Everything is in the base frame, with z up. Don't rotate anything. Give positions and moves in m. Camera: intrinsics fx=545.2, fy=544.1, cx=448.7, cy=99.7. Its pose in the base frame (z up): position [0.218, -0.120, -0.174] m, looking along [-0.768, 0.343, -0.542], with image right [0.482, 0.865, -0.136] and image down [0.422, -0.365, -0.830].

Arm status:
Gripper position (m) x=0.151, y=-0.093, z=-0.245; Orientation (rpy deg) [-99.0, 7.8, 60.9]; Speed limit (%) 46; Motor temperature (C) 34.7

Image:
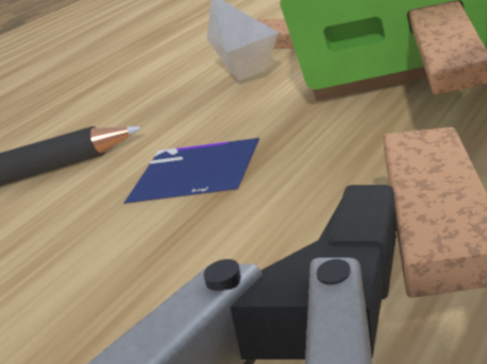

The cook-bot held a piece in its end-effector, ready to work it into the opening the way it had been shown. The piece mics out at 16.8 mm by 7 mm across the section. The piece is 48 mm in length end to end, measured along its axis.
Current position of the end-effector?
x=0.151, y=-0.093, z=-0.245
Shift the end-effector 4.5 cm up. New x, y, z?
x=0.151, y=-0.093, z=-0.200
